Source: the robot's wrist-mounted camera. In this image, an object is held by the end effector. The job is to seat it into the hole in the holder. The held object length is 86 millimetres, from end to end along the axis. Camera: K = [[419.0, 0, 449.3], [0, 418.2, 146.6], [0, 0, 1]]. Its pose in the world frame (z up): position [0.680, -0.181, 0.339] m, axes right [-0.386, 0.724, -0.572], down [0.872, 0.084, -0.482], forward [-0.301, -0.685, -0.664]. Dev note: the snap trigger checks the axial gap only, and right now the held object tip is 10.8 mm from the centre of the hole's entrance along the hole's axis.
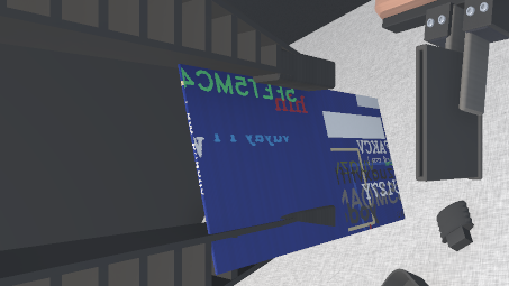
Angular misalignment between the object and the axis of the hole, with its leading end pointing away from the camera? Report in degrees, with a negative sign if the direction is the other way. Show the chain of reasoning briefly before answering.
If it were straight, the object would be seen about 51° from end-on
It's seen about 33° from end-on
Its tail end leans 51 - 33 = 18° towards the camera, so its leading end points away from the camera
=> 18
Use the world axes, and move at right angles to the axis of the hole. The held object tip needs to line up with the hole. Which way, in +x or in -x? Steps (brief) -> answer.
Move down in the image ≈ -19.9 mm, along [0.87, 0.05, -0.48]
Move away from the camera ≈ -6.8 mm, along [0.04, -1.00, -0.02]
x: -19.9 × 0.87 + -6.8 × 0.04 = -17.6 mm
=> -x
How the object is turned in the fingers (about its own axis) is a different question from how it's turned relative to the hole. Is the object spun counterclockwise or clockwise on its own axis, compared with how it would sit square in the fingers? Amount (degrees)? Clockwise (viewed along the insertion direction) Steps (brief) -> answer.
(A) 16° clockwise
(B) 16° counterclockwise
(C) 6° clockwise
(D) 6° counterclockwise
Across its leading end, its midline runs from (377, 101) to (404, 215)
Square in the fingers, that would run from (390, 98) to (390, 216)
So it's rolled about 16° counterclockwise
=> B
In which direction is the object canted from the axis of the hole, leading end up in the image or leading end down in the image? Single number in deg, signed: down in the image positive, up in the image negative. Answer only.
1
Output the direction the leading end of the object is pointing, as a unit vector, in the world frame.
[-0.44, -0.31, -0.84]
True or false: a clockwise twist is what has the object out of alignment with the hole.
False
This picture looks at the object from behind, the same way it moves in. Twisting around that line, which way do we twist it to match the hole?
Clockwise.
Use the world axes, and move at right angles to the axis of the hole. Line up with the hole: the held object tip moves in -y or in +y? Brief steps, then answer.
Move down in the image ≈ -19.9 mm, along [0.87, 0.05, -0.48]
Move away from the camera ≈ -6.8 mm, along [0.04, -1.00, -0.02]
y: -19.9 × 0.05 + -6.8 × -1.0 = 5.8 mm
=> +y
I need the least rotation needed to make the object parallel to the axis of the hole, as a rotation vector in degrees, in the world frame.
[16, 1, -9]
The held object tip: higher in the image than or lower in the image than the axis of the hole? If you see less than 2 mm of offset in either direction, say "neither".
lower
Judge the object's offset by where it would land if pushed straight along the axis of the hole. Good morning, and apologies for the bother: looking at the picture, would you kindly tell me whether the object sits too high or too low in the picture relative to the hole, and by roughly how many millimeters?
Too low, by 19.9 mm
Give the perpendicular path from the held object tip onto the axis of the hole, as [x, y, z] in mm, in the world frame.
[-17.7, 5.8, 9.8]
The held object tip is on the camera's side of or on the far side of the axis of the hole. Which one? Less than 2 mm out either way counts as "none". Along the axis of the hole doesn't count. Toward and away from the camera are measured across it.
far side
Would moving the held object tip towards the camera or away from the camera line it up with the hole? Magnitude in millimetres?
6.8 mm towards
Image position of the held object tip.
(390, 157)
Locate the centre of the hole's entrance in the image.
(420, 112)
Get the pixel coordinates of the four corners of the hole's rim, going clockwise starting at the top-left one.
(418, 50), (422, 49), (422, 176), (418, 175)
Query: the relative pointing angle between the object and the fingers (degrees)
4
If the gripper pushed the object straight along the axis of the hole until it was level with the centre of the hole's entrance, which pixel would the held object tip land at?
(409, 157)
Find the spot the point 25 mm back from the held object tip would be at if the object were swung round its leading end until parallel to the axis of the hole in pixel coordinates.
(339, 158)
